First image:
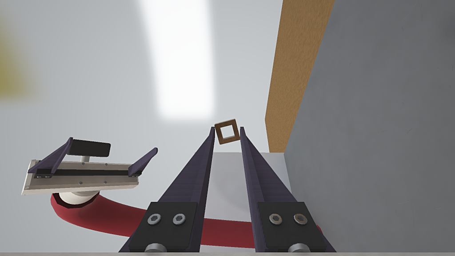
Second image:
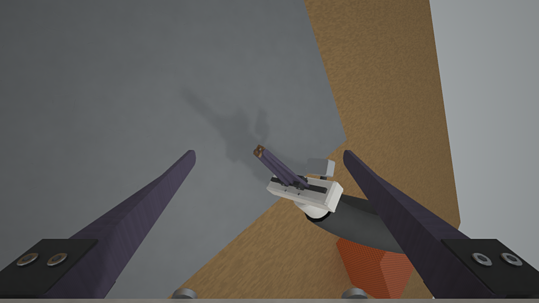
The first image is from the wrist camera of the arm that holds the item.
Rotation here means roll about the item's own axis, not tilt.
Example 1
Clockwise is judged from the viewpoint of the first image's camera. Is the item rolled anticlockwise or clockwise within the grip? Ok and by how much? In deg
Anticlockwise, 15°
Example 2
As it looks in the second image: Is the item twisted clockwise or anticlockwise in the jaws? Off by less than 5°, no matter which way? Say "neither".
Clockwise
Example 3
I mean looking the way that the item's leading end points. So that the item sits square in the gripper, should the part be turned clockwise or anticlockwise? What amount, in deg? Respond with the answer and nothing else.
Clockwise, 15°
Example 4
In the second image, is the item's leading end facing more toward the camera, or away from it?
Toward
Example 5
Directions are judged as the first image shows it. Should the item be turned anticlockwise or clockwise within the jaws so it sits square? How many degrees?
Clockwise, 15°
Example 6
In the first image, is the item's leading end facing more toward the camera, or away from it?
Away
